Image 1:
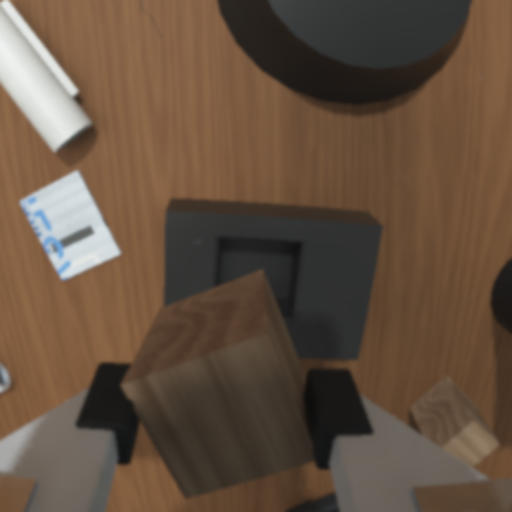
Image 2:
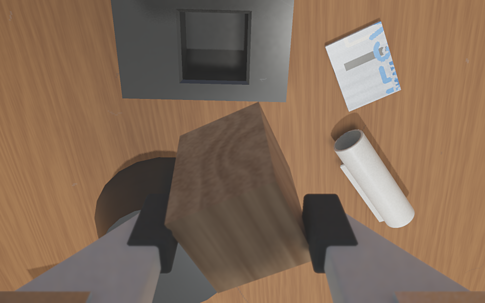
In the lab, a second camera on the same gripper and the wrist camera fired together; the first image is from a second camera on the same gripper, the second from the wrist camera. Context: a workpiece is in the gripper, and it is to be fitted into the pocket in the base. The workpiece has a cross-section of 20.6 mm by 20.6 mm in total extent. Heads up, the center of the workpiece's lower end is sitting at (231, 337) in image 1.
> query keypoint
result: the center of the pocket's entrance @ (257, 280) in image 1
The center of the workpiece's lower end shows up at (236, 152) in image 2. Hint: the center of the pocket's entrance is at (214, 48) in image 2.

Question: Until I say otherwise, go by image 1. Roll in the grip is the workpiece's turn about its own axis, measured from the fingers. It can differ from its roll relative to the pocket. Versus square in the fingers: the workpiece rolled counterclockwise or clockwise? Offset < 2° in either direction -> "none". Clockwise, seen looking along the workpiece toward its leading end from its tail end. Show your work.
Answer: Across its leading end, its midline runs from (182, 355) to (282, 319)
Square in the fingers, that would run from (177, 335) to (286, 340)
So it's rolled about 24° counterclockwise
So: Counterclockwise

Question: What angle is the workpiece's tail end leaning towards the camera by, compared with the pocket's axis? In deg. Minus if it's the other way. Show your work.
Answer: If it were straight, the workpiece would be seen about 29° from end-on
It's seen about 23° from end-on
Its tail end leans 29 - 23 = 6° closer to the camera, so its leading end points farther from the camera
So: +6

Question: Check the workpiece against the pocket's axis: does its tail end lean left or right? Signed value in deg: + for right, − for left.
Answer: -2

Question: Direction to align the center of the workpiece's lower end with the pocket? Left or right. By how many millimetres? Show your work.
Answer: Leading end at (231, 337), pocket at (257, 280)
Gap along the axis ≈ 62.3 mm
Pushed straight in, it lands at (229, 237)
Its miss has a component of 23.9 px left
Scale that way ≈ 3.28 px/mm
Offset = 23.9 / 3.28 = 7.3 mm
So: 7.3 mm right

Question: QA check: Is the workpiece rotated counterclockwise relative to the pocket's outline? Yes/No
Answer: Yes

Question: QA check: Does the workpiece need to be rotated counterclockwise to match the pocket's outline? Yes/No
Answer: No

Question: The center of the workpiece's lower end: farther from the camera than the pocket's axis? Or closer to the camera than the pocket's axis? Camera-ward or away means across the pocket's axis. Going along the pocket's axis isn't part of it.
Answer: Closer

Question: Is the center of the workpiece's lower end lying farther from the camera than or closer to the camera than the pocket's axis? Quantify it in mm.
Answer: 14.9 mm closer
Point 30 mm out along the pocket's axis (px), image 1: (264, 325)
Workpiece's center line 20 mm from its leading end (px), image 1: (226, 388)
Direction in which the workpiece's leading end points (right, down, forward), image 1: [0.05, -0.33, 0.94]
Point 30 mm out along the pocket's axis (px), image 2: (207, 66)
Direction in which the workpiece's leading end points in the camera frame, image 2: [-0.06, -0.53, 0.85]
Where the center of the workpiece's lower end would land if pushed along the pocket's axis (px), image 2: (238, 83)

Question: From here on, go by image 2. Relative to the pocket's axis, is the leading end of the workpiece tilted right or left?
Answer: Left

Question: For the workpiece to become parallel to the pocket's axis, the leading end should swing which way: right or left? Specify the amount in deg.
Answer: 3° right
